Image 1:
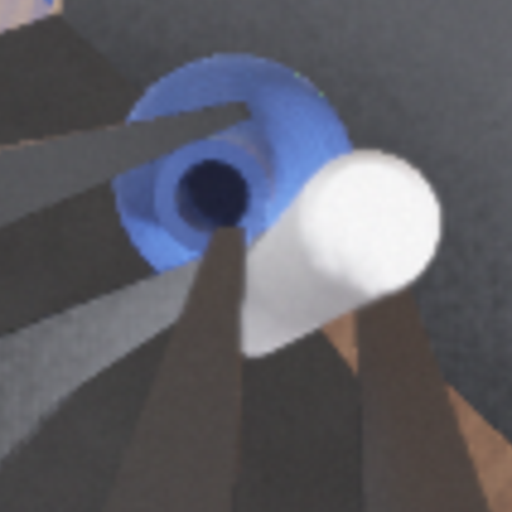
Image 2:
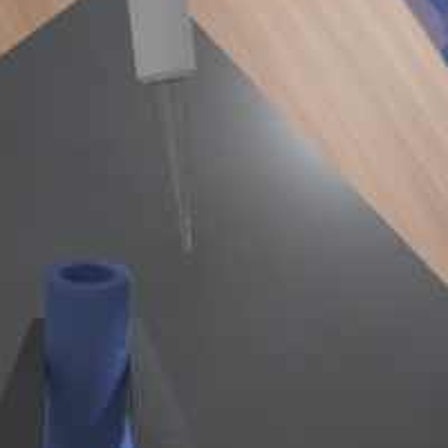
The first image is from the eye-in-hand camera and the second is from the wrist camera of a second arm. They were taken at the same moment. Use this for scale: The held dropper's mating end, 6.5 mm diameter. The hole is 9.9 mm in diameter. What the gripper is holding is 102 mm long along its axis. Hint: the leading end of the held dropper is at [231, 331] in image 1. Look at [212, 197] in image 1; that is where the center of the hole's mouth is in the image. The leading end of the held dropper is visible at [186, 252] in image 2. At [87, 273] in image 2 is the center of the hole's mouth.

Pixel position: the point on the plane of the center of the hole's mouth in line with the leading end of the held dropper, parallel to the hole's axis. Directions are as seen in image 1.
[233, 325]

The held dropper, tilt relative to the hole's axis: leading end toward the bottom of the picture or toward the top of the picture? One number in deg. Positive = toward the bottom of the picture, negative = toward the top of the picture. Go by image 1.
12

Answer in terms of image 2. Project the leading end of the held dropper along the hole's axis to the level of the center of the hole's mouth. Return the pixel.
[184, 281]

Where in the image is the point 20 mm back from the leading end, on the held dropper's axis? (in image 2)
[172, 129]

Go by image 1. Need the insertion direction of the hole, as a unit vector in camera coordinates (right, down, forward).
[0.04, -0.08, 1.00]

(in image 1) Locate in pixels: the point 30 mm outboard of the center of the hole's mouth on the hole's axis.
[197, 212]

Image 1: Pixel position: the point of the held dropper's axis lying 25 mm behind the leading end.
[251, 315]

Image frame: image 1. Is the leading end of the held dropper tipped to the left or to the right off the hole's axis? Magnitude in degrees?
8° left

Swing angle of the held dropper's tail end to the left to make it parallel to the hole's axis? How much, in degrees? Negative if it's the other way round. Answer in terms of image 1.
8

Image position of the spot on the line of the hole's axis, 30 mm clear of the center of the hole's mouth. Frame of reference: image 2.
[87, 94]

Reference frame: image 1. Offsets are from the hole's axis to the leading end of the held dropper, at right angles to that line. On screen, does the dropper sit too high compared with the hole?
No

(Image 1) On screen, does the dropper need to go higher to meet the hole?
Yes

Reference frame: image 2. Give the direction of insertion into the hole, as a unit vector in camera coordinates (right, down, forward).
[0.00, 0.92, 0.40]

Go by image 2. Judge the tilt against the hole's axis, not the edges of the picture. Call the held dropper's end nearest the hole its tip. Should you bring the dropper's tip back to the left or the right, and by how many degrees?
The left, 9°

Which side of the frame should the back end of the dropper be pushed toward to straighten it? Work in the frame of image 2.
Right
